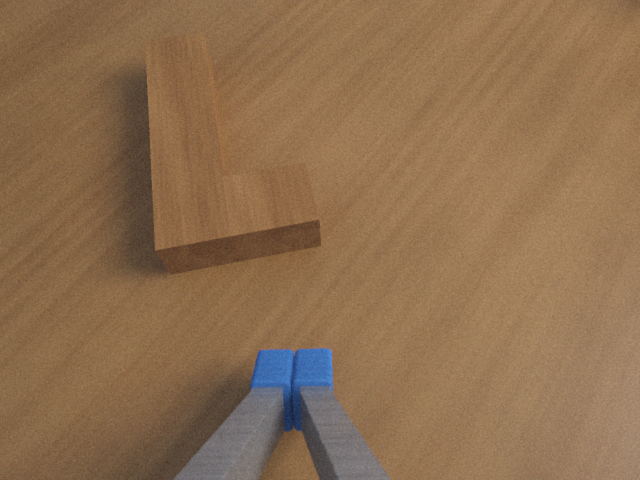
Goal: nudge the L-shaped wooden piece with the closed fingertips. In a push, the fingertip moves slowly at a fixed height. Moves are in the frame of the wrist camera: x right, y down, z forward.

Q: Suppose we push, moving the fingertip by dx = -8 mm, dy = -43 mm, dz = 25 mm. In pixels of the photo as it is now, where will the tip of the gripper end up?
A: (271, 208)

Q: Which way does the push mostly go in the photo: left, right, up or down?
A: up

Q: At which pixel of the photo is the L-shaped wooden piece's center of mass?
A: (206, 156)

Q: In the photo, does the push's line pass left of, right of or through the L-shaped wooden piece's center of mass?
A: Right of it

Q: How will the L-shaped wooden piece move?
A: It slides, and turns counterclockwise by about 5° (seen from above).
